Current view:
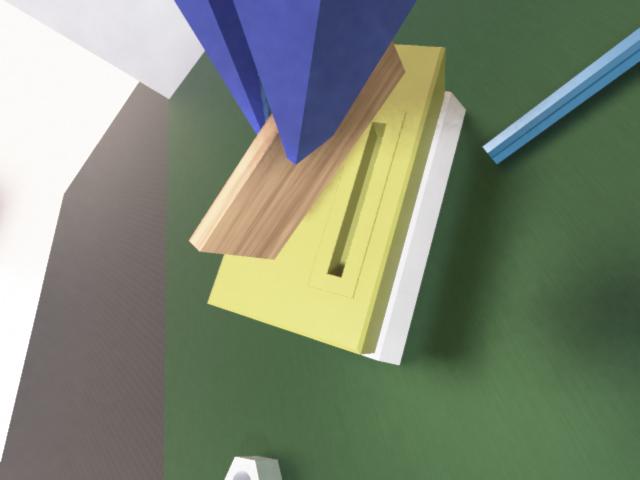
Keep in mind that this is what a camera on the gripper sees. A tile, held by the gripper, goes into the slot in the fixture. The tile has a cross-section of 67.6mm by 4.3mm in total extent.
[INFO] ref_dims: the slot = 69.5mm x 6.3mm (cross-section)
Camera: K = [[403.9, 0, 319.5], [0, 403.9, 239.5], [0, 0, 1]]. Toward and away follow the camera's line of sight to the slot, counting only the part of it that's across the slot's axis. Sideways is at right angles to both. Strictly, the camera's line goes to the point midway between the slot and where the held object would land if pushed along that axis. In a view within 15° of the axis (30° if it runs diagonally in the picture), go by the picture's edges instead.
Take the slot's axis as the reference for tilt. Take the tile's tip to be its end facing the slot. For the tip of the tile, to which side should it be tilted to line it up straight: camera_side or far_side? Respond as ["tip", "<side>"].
["tip", "camera_side"]

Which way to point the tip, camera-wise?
Toward the camera.

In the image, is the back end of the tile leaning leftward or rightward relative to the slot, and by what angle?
Leftward, 10.0°

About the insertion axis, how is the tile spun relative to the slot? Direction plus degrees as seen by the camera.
CW 23.9°

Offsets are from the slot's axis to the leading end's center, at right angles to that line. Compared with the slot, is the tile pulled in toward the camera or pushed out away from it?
Pulled in

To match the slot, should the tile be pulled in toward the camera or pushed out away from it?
Pushed out
